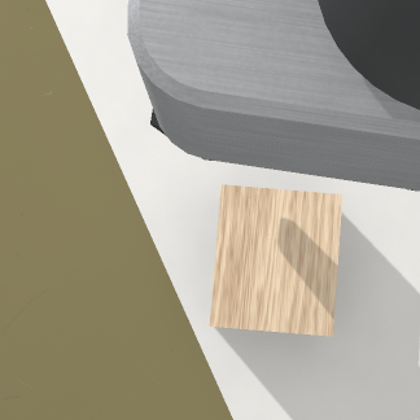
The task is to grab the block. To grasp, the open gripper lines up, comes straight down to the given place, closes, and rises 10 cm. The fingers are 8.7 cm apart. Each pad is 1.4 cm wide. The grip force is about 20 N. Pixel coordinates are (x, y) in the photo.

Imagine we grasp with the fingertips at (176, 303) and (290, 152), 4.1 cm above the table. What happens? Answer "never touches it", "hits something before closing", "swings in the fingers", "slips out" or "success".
never touches it
